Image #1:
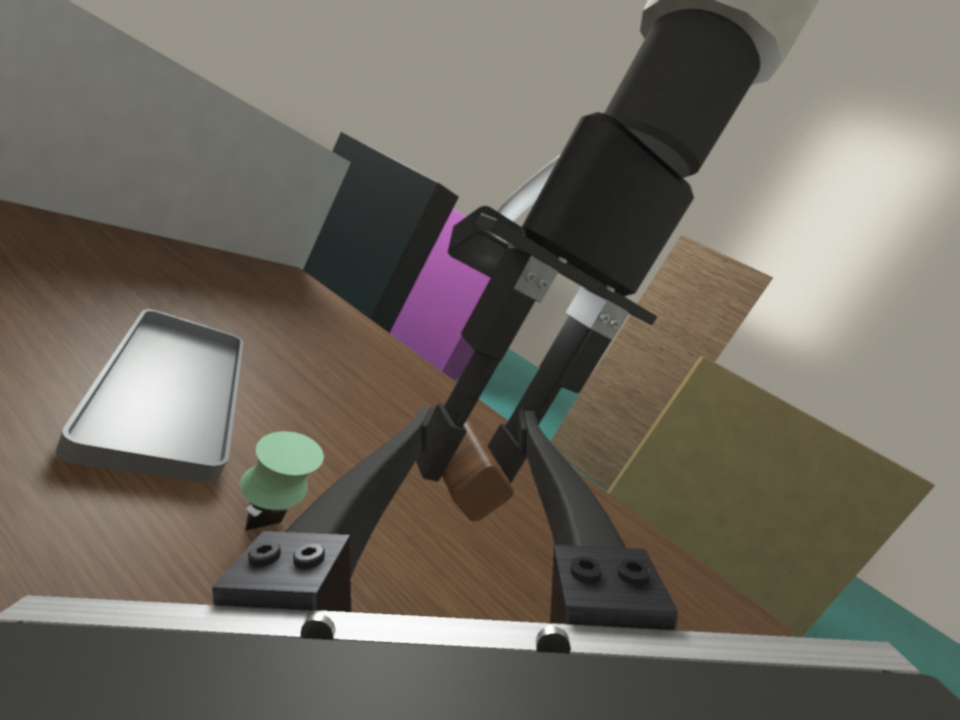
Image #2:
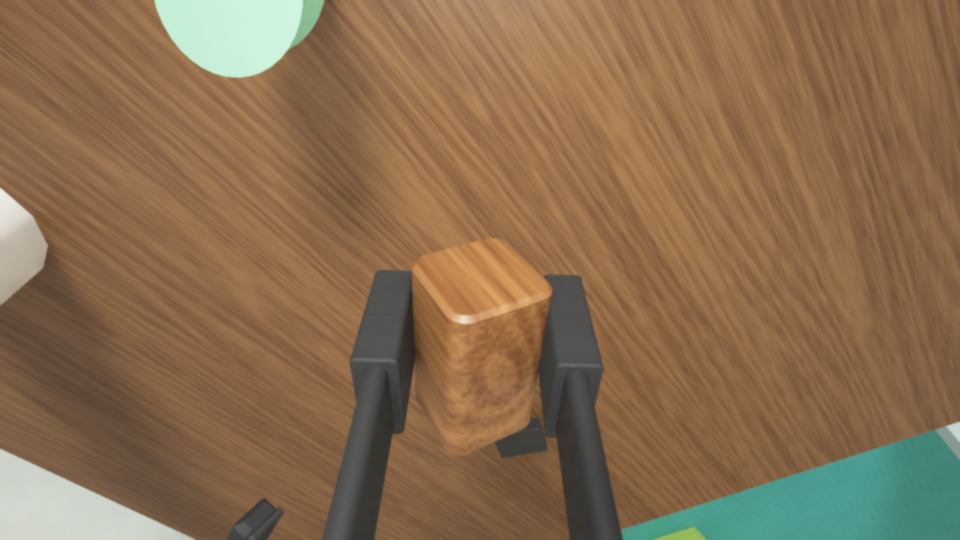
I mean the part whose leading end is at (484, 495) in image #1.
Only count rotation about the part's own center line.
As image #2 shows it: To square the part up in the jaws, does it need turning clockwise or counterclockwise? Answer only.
Clockwise
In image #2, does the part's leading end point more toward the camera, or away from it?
Away
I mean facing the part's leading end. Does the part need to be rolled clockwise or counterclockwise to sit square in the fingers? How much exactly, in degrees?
Counterclockwise, 30°
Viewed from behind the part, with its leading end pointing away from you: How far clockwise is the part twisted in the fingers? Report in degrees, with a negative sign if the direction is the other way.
-30
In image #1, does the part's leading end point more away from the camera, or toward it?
Toward
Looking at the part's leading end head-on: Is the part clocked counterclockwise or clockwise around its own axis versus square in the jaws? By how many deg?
Clockwise, 30°
